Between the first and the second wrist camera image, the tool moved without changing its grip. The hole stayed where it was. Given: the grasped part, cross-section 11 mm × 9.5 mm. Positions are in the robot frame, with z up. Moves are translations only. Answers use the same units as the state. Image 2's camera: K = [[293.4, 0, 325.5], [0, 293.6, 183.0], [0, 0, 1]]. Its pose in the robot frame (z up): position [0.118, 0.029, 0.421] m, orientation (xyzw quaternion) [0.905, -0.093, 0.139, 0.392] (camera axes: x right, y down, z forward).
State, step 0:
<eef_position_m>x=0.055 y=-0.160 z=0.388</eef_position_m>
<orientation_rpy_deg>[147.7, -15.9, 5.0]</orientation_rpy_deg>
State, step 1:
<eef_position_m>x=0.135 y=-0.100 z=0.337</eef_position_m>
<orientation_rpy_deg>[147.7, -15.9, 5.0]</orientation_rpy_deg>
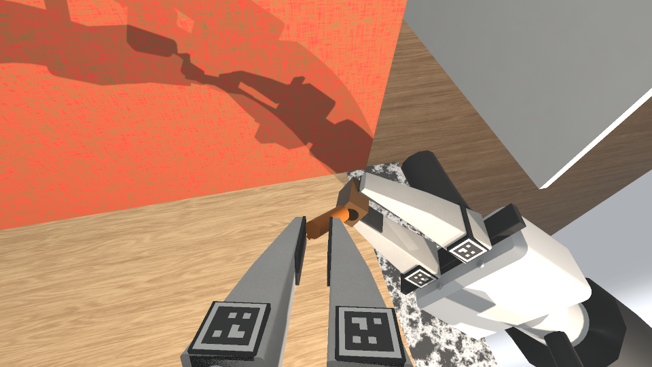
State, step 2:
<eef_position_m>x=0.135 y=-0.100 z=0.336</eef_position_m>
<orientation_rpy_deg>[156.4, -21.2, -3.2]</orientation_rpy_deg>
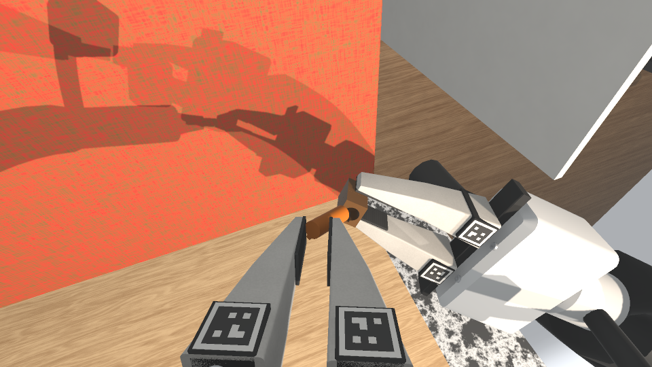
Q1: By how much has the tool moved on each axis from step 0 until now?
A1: x=0.080 y=0.060 z=-0.052

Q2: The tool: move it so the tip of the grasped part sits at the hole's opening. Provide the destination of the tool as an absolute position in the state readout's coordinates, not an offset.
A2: x=0.140 y=-0.103 z=0.336
